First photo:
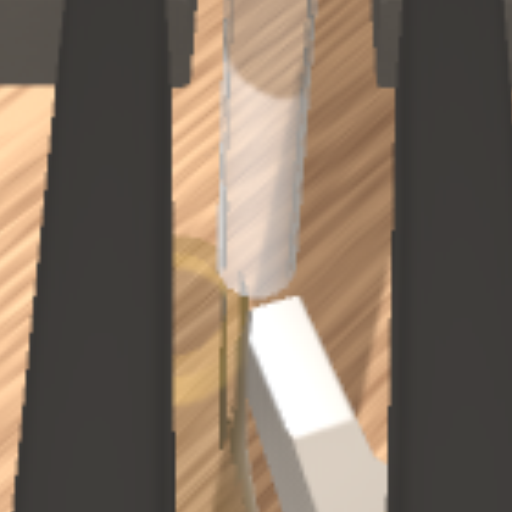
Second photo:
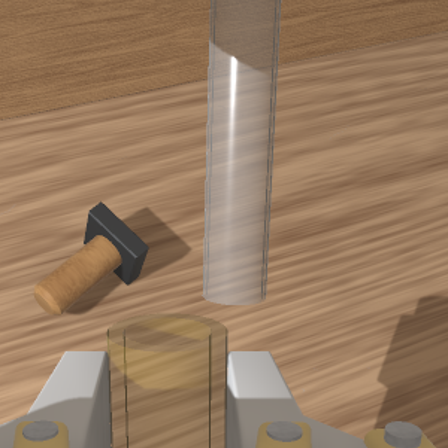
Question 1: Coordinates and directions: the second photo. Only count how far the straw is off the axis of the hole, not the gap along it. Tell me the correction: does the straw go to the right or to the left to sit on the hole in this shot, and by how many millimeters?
To the left, 11.5 millimeters
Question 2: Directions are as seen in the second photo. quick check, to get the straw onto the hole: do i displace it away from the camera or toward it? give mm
away from the camera, 1.8 mm
